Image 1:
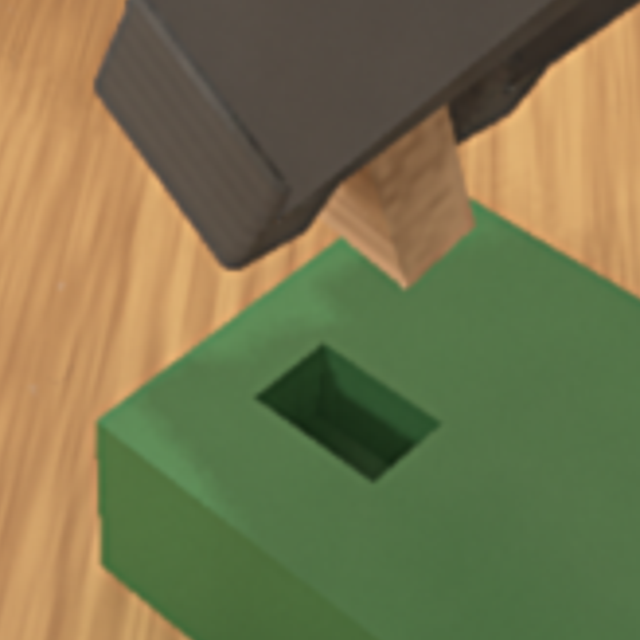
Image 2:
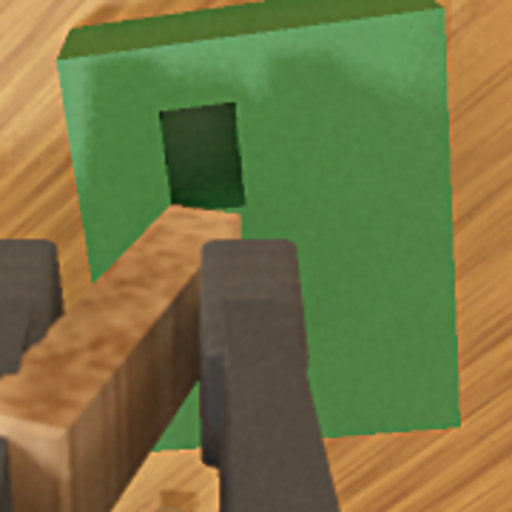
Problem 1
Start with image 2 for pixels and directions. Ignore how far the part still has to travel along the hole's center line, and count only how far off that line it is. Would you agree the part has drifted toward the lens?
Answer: No
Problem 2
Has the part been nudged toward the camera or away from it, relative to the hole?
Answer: Away from it
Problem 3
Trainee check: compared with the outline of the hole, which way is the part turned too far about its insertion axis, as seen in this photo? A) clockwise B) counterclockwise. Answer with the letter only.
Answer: A
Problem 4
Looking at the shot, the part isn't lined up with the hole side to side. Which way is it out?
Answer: Left
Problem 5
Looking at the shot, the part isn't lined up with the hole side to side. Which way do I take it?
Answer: Right
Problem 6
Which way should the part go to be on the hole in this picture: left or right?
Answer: right
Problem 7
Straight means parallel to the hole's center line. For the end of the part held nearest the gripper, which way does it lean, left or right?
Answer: left
